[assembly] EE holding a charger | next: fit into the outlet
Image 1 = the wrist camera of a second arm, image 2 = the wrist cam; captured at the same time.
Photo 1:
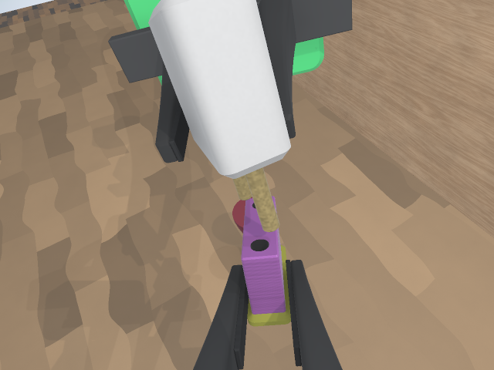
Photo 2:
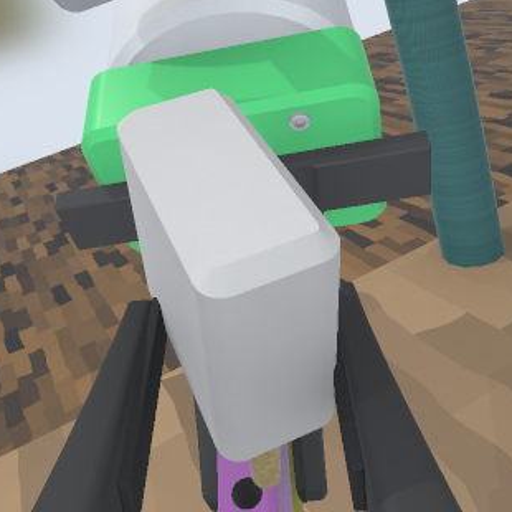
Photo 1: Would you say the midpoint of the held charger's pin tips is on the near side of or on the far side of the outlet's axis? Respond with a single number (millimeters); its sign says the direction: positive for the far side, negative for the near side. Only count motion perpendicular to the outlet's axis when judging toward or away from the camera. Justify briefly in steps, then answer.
Photo 1: tip at (257, 211), outlet at (259, 223)
Photo 2: tip at (240, 420), outlet at (244, 433)
Let g be the gap along the axis, d the offset away from photo 1's camera, and s the offset to the right in photo 1
s ≈ 0.0 mm
In photo 1 it looks 3.2 mm out along the axis: 0.82 g + 0.58 d = 3.2
In photo 2 it looks 1.9 mm out along the axis: 0.52 g - 0.84 d + 0.16 s = 1.9
Solving: g = 3.8 mm, d = 0.1 mm
=> +0.1
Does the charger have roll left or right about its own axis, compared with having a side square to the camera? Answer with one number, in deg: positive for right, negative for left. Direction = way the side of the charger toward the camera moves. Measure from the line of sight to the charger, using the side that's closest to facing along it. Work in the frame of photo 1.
+12
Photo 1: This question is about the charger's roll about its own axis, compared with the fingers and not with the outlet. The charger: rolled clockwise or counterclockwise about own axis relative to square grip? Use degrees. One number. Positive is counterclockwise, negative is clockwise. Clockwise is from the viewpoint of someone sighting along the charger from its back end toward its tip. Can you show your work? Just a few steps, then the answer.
Across its tip, its midline runs from (251, 214) to (264, 208)
Square in the fingers, that would run from (250, 212) to (265, 209)
So it's rolled about 22° counterclockwise
=> +22
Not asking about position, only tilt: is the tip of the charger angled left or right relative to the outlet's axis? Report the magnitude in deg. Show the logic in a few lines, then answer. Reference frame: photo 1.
Tip at (257, 211)
50 mm back along its center line: (192, 9)
If it were straight, that would be at (225, 1)
The difference has a component of 34.5 px left
At about 5.03 px/mm, that's 34.5 / 5.03 = 6.9 mm
Its back end leans asin(6.9 / 50) = 8° that way, so its tip points right
=> Right, 8°
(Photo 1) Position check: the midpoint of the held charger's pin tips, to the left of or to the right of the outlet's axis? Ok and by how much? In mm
0.0 mm
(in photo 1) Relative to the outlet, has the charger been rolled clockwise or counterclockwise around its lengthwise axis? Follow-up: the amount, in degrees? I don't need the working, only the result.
Counterclockwise, 22°
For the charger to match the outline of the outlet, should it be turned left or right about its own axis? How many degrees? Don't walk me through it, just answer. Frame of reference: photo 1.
Left, 22°
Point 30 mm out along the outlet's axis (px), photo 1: (243, 118)
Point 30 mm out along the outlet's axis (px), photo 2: (203, 316)
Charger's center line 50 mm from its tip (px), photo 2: (216, 181)
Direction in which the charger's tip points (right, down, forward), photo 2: [0.07, 0.81, 0.59]
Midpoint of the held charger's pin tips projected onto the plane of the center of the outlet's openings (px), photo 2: (245, 434)
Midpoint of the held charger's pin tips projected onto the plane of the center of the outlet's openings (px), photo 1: (259, 222)
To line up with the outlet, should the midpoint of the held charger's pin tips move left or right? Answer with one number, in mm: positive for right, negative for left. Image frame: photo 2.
0.0
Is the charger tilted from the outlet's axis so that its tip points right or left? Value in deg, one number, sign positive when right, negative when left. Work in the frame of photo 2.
-8
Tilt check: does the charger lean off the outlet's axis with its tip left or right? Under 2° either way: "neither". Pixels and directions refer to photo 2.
Left
